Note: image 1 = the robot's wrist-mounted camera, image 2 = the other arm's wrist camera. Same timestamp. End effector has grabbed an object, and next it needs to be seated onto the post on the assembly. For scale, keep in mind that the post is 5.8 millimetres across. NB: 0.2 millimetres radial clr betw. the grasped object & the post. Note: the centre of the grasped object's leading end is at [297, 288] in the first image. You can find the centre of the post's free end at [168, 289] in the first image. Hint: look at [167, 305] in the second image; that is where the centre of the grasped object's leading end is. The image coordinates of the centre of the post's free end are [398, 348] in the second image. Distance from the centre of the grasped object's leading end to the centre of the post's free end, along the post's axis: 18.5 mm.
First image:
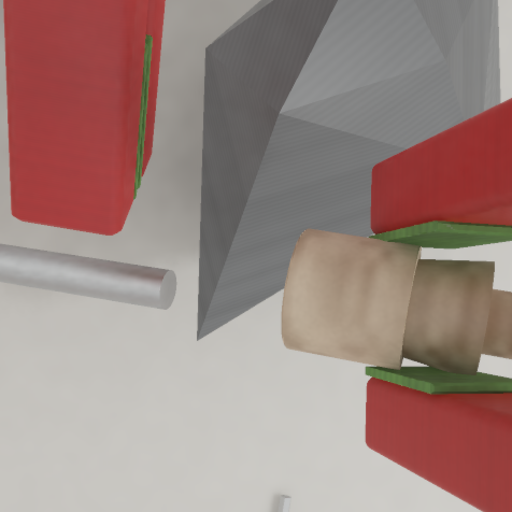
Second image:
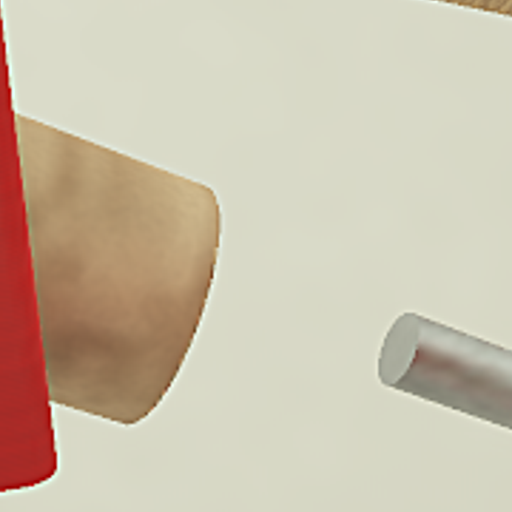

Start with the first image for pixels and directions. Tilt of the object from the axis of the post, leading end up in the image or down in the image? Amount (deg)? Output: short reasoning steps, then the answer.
Leading end at [297, 288]
20 mm back along its center line: [440, 313]
If it were straight, that would be at [440, 310]
The difference has a component of 2.5 px down in the image
At about 7.42 px/mm, that's 2.5 / 7.42 = 0.3 mm
Its tail end leans asin(0.3 / 20) = 1° that way, so its leading end points up in the image
Answer: 1° up

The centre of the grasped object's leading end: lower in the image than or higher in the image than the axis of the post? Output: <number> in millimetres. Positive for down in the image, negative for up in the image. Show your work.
Leading end at [297, 288], post at [168, 289]
Gap along the axis ≈ 18.5 mm
Pushed straight on, it lands at [175, 269]
Its miss has a component of 21.1 px up in the image
Scale that way ≈ 6.89 px/mm
Offset = 21.1 / 6.89 = 3.1 mm
Answer: -3.1

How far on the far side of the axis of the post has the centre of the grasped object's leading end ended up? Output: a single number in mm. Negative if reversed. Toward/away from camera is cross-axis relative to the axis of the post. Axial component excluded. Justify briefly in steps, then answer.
The first image: leading end at [297, 288], post at [168, 289]
The second image: leading end at [167, 305], post at [398, 348]
Let g be the gap along the axis, d the offset away from the first image's camera, and s the offset downward in the first image
s ≈ -3.1 mm
In the first image it looks 17.6 mm out along the axis: 0.92 g + 0.39 d + 0.01 s = 17.6
In the second image it looks 2.7 mm across the axis (down is positive): 0.89 d - 0.45 s = 2.7
Solving: g = 18.5 mm, d = 1.5 mm
Answer: +1.5
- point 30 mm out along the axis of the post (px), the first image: [373, 323]
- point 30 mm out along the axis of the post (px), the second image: [14, 207]
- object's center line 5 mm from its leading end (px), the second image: [98, 282]
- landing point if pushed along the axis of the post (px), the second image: [397, 387]
